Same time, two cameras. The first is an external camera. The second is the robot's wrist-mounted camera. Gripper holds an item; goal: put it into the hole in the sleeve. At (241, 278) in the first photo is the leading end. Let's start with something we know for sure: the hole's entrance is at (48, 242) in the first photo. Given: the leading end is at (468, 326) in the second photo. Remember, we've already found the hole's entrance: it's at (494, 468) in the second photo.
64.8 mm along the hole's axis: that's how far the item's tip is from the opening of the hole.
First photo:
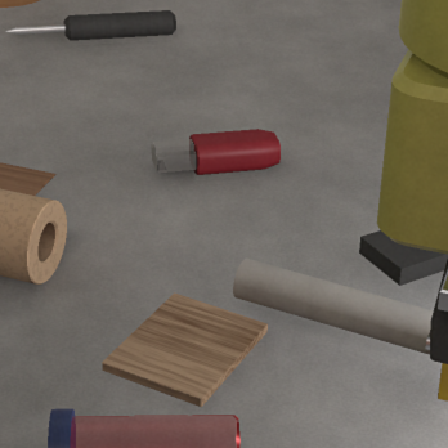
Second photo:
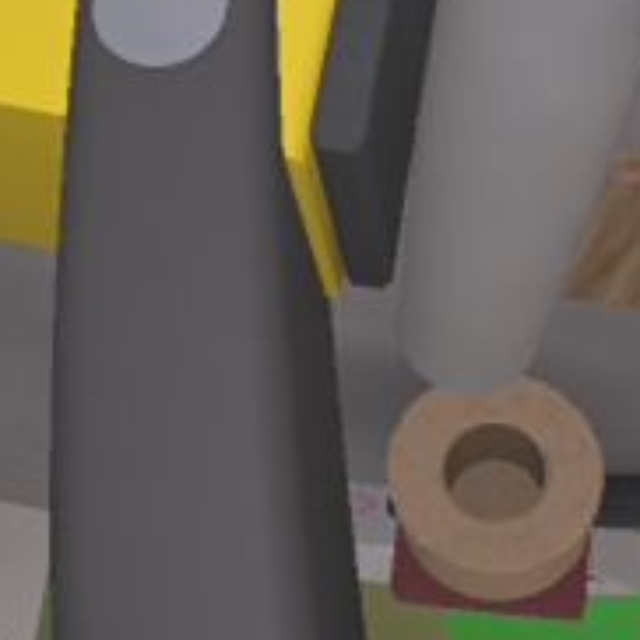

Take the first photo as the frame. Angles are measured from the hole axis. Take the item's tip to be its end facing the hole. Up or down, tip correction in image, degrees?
Down 4°
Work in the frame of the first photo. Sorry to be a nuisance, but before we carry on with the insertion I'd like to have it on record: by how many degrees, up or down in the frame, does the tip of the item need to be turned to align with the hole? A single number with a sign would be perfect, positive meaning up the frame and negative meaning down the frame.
-4°
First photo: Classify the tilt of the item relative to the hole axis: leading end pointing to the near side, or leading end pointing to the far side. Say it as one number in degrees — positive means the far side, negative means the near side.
4
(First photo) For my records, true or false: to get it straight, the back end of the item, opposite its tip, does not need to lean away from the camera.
False
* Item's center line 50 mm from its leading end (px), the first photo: (396, 322)
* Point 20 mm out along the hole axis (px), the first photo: (105, 255)
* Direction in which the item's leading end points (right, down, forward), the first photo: [-0.92, -0.25, 0.31]
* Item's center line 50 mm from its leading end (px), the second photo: (534, 66)
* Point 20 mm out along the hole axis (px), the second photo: (493, 433)
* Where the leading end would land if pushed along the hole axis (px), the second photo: (478, 475)
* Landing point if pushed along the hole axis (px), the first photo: (50, 236)
